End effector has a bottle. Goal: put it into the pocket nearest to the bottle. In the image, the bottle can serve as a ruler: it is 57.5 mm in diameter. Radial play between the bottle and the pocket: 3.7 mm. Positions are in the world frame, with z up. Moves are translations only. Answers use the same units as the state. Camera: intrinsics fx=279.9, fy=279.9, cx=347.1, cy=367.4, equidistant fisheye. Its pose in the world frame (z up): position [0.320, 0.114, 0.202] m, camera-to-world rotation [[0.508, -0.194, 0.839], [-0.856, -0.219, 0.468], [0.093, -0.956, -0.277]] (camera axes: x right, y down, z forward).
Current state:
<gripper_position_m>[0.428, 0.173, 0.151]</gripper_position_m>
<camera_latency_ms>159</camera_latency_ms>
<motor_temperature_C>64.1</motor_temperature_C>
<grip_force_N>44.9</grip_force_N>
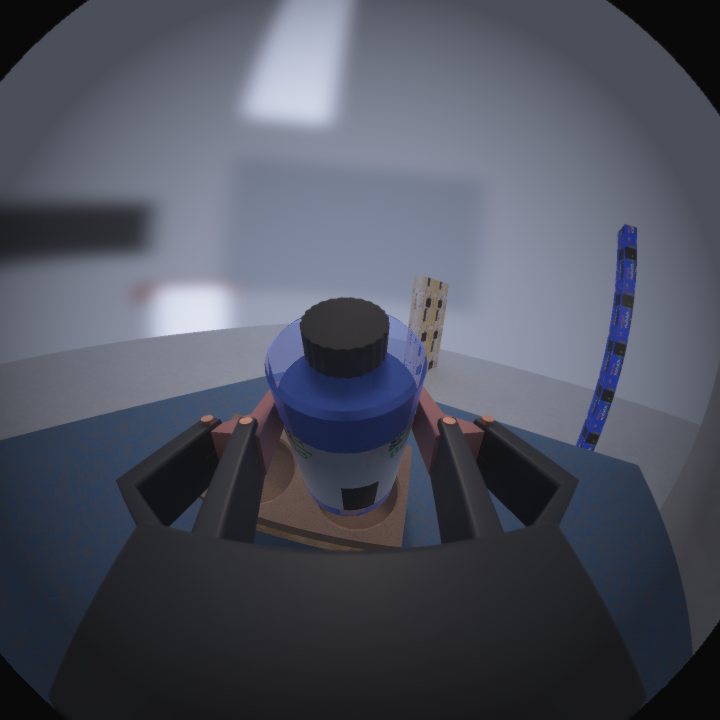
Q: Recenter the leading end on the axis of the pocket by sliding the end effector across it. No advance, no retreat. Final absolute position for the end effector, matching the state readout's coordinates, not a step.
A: [0.435, 0.171, 0.154]
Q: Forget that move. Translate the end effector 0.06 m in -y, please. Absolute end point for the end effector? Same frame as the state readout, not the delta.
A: [0.428, 0.113, 0.151]
